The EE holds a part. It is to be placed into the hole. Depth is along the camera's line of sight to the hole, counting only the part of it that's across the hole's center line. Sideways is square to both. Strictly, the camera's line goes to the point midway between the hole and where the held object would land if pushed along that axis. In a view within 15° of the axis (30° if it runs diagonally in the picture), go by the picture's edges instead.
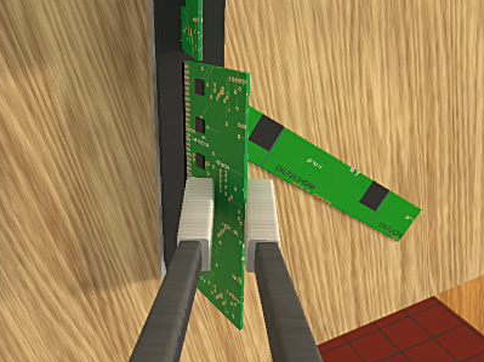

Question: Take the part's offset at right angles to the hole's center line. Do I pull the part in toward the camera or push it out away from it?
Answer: Push it out away from the camera, 3.7 mm.
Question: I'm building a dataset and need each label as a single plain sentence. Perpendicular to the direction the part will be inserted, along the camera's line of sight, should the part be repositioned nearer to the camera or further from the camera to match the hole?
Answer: It should be repositioned further from the camera.
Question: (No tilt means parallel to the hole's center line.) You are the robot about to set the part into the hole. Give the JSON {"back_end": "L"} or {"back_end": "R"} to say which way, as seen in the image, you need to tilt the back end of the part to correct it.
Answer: {"back_end": "L"}
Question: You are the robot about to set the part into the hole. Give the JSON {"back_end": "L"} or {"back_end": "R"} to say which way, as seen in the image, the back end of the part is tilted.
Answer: {"back_end": "R"}
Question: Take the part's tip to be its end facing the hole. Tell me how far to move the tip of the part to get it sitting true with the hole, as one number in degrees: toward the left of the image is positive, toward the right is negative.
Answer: -18°
